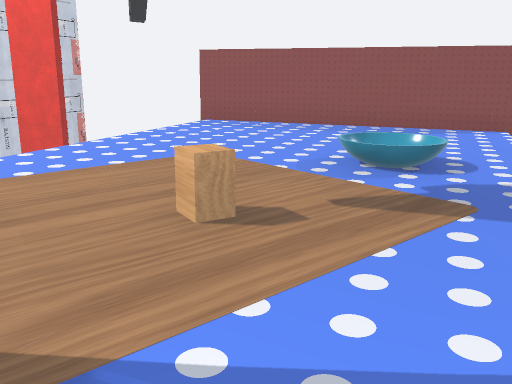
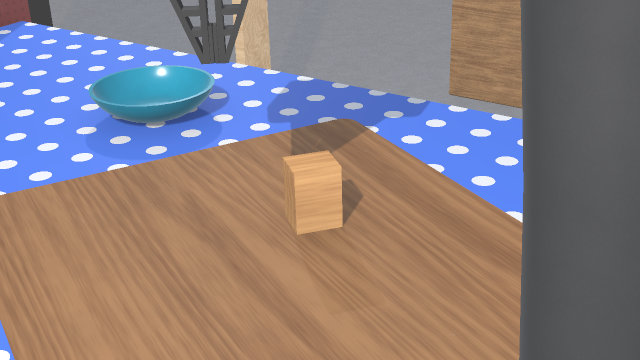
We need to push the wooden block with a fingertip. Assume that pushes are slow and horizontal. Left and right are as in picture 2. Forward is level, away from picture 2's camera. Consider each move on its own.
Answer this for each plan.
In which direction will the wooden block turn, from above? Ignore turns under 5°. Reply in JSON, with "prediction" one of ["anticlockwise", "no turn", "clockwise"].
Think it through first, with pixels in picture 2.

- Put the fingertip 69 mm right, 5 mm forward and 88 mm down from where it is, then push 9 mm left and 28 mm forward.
Center of mass: (312, 192)
Path: (349, 202) to (333, 182)
Looking along the push, its line passes 12 mm right of the center of mass.
Pushing on the right turns it counterclockwise.
Answer: {"prediction": "anticlockwise"}

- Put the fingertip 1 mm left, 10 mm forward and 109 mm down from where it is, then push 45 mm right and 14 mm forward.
Center of mass: (312, 192)
Path: (231, 234) to (307, 221)
Looking along the push, its line passes 9 mm right of the center of mass.
Pushing on the right turns it counterclockwise.
Answer: {"prediction": "anticlockwise"}

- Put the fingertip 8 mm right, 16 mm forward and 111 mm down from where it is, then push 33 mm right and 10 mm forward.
Center of mass: (312, 192)
Path: (245, 231) to (300, 222)
Looking along the push, its line passes 5 mm right of the center of mass.
Pushing on the right turns it counterclockwise.
Answer: {"prediction": "anticlockwise"}
